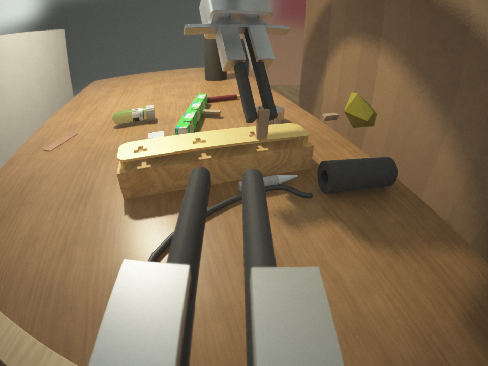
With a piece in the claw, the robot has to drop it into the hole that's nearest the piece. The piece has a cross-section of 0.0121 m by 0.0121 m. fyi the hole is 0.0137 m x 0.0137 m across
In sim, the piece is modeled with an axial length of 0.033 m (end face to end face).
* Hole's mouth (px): (254, 133)
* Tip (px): (259, 136)
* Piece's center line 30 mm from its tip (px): (262, 110)
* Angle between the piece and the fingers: 45°
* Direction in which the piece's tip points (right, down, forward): [-0.05, 0.78, 0.62]
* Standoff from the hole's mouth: 1 mm
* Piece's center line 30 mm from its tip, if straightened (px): (261, 109)
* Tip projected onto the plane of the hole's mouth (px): (259, 136)
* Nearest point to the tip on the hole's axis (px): (254, 133)

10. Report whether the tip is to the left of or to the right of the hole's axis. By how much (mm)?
Right, 6 mm

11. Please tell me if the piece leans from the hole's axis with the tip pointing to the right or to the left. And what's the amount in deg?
Left, 2°

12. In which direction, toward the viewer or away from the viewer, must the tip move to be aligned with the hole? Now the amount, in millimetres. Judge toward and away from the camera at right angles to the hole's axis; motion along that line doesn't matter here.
Unclear from this view: somewhere between 3 mm away and 16 mm away. I'd look again from closer, or from another side.

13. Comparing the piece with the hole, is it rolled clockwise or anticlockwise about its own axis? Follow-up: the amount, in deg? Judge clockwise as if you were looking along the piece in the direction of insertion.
Unclear from this view: somewhere between 25° clockwise and 17° anticlockwise. I'd look again from closer, or from another side.

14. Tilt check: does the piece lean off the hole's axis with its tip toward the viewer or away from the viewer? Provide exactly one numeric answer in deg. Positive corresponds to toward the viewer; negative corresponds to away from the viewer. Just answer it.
-5
